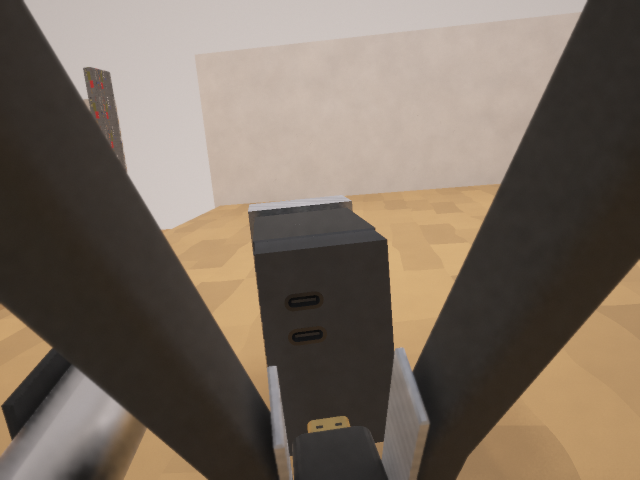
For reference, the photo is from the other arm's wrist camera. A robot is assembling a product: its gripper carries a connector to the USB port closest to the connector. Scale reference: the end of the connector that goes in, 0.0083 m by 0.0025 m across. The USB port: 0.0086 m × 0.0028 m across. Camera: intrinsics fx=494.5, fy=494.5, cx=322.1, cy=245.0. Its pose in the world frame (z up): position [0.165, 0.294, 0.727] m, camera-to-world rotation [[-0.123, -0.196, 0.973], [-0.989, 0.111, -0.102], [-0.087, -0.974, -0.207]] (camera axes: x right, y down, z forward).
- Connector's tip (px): (327, 423)
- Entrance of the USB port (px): (307, 335)
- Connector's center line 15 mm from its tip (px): (337, 466)
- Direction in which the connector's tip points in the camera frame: [-0.09, -0.13, 0.99]
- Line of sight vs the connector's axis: 28.0 degrees
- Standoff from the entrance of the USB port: 38.0 mm
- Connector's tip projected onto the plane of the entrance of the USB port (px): (309, 347)
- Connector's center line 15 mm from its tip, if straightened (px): (339, 471)
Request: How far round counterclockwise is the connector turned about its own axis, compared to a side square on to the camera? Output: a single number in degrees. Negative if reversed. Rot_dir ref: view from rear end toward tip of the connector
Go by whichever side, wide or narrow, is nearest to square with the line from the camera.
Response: -5.5
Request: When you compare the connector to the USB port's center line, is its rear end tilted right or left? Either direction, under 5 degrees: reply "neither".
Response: neither
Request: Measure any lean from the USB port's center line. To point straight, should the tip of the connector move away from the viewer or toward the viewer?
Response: toward
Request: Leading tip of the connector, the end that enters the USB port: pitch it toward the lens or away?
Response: Toward the lens
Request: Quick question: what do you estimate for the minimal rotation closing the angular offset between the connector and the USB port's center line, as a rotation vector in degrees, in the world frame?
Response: [0, -4, 1]
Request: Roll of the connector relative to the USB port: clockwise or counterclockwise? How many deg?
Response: Counterclockwise, 0.6 degrees
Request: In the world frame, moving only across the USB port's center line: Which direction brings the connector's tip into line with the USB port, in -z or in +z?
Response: +z
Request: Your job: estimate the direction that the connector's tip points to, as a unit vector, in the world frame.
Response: [1.00, -0.02, -0.07]
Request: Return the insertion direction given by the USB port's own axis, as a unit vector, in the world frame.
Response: [1.00, 0.00, 0.00]
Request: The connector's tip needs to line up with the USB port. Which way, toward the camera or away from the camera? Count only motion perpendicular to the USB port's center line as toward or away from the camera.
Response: Toward
